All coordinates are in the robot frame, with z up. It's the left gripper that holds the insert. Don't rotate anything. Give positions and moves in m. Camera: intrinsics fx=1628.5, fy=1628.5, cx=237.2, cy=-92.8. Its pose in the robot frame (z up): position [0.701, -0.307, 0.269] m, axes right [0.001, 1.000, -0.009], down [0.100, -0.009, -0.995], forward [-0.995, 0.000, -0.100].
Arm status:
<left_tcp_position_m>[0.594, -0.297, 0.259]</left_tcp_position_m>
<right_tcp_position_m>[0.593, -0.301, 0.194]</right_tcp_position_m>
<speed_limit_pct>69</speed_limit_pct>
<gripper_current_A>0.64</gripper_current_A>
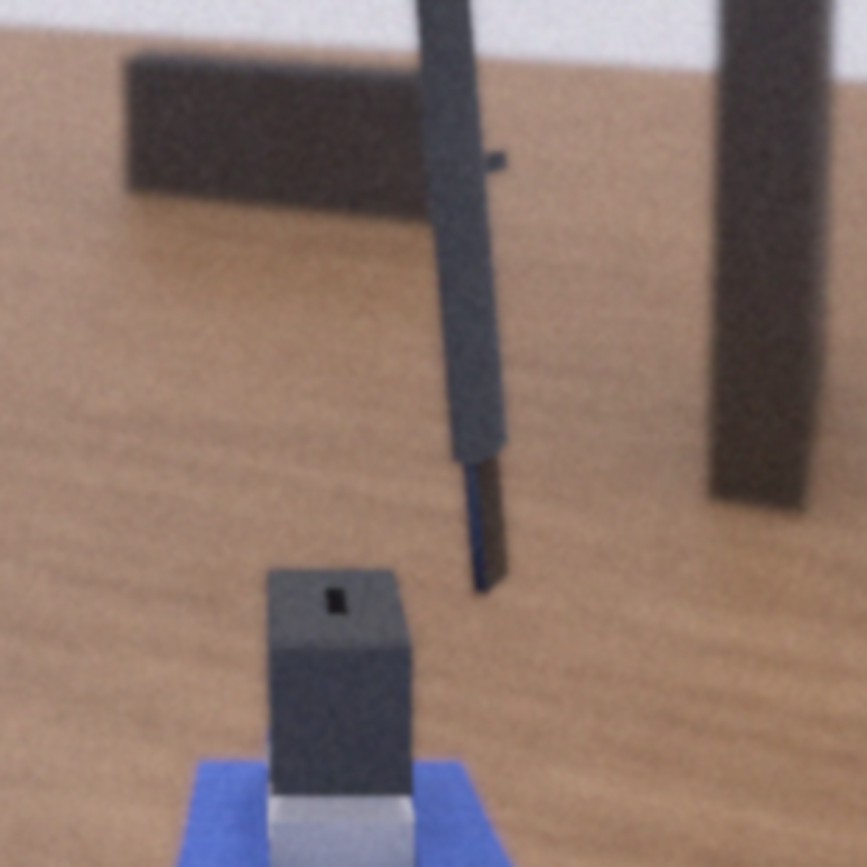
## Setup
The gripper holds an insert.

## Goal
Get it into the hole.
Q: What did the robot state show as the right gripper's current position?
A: [0.593, -0.301, 0.194]
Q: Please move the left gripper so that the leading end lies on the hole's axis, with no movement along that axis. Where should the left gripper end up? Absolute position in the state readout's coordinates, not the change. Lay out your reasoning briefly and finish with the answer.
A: Now at [0.594, -0.297, 0.259]
Move by [-0.002, -0.010, 0.000]
x: 0.594 - 0.002 = 0.592
y: -0.297 - 0.010 = -0.307
z: 0.259 + 0.000 = 0.259
Answer: [0.592, -0.307, 0.259]
